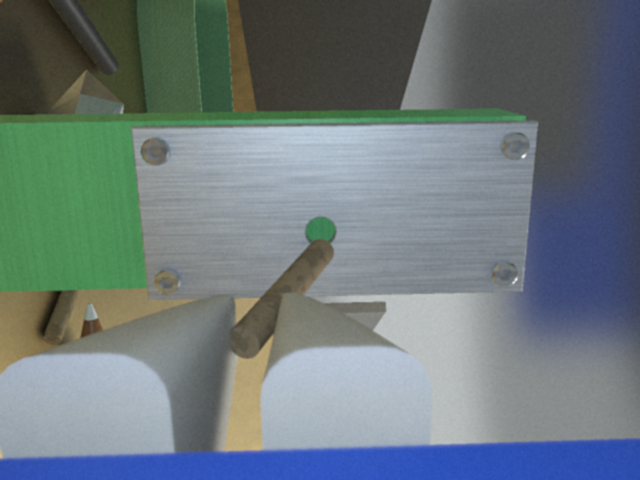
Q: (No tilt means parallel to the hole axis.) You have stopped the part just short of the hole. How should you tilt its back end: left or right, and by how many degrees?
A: Right, 21°
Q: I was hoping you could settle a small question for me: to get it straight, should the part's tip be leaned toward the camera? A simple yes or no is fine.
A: No
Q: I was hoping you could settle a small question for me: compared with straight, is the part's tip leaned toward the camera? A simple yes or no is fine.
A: Yes
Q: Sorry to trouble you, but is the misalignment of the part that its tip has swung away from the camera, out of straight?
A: No
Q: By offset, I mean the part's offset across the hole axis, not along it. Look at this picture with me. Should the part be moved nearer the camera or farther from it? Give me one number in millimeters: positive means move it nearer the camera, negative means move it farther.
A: +1.9 mm
